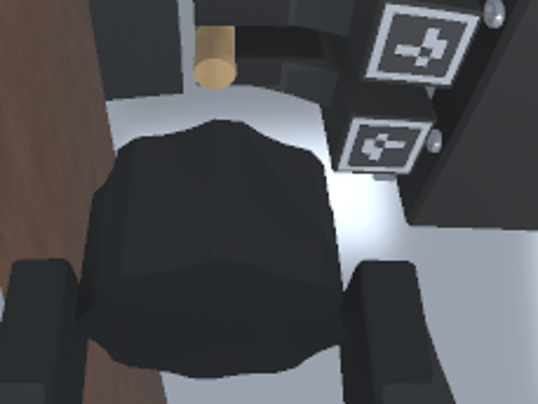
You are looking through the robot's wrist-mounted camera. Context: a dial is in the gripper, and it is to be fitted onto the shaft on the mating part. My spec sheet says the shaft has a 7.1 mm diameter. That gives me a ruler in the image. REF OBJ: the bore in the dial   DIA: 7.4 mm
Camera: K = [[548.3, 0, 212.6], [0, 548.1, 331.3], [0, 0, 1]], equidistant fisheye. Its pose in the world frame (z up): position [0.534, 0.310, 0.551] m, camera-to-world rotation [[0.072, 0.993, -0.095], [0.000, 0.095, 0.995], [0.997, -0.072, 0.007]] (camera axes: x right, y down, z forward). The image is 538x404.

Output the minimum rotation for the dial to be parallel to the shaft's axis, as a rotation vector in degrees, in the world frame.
[0, 0, 3]

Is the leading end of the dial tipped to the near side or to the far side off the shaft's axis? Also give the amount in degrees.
Far side, 3 degrees

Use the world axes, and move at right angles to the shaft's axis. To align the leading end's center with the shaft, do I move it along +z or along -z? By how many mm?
+z, 0.1 mm

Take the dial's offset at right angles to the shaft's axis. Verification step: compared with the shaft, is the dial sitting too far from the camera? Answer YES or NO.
YES

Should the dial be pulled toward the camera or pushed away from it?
pulled

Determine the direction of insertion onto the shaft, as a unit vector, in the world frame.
[-0.96, 0.27, 0.08]

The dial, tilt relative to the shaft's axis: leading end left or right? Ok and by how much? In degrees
0 degrees

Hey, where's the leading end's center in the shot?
[213, 205]

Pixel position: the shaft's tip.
[214, 74]

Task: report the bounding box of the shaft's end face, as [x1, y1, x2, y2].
[193, 58, 235, 88]

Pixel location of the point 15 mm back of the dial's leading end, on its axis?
[213, 296]

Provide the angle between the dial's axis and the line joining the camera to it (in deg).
52 degrees

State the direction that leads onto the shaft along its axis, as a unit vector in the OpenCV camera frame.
[0.01, -0.93, 0.36]

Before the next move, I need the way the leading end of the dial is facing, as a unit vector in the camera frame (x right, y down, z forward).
[0.00, -0.91, 0.42]

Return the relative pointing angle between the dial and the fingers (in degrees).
0 degrees

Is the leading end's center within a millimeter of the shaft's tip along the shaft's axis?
No

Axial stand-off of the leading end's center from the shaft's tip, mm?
26.1 mm

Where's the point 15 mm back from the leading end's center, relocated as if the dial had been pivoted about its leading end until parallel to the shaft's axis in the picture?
[213, 299]

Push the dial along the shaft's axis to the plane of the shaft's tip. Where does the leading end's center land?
[214, 83]

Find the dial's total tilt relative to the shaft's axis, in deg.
3 degrees
